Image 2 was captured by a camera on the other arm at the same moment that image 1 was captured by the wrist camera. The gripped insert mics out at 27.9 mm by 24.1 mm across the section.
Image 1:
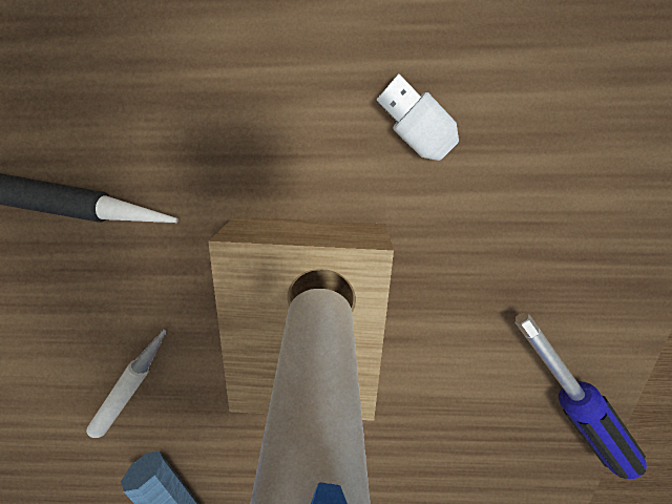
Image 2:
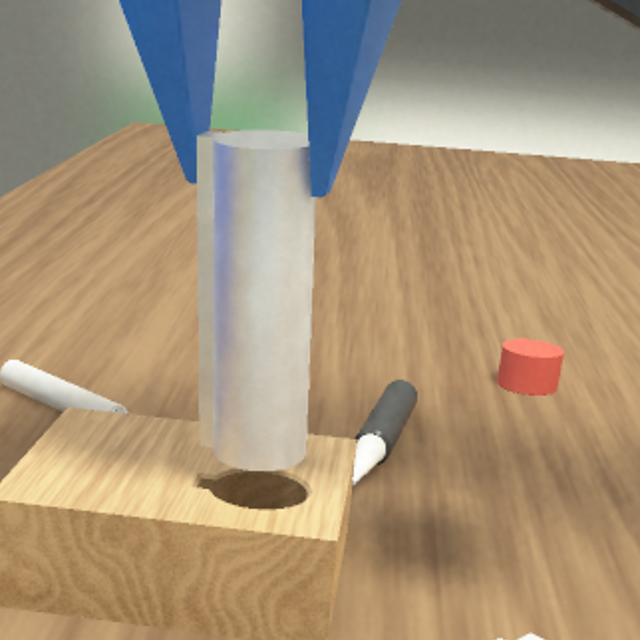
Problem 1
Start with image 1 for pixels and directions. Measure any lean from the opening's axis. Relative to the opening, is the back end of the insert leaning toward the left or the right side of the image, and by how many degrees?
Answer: Toward the right side, 3 degrees
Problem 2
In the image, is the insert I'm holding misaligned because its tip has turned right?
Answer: No
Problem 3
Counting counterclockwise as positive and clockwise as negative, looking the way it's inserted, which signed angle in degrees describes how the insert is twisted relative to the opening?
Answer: -13°
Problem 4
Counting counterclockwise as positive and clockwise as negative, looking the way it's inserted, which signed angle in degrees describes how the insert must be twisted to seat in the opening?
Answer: 13°
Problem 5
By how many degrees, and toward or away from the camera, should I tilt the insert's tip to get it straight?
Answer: 2 degrees, away from the camera.
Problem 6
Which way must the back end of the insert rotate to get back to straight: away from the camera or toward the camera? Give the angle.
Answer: Toward the camera, 2°
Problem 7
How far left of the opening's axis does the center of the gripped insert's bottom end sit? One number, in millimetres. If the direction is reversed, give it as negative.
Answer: -0.4
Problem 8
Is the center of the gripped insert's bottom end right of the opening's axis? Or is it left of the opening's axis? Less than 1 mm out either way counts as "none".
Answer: none
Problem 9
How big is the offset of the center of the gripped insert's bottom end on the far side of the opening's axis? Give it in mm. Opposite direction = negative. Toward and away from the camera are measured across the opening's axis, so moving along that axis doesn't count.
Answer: 0.5
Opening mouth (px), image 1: x=321, y=299
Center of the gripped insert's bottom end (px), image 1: x=320, y=315
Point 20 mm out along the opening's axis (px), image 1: x=316, y=330
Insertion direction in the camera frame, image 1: [0.04, -0.40, 0.92]
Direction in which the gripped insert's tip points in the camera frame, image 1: [-0.01, -0.44, 0.90]
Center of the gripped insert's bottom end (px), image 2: x=260, y=451
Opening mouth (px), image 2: x=259, y=487
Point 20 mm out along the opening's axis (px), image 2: x=264, y=416
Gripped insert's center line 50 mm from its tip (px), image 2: x=263, y=261
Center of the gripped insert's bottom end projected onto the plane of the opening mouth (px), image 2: x=257, y=487
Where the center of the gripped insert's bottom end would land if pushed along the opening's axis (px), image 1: x=322, y=301
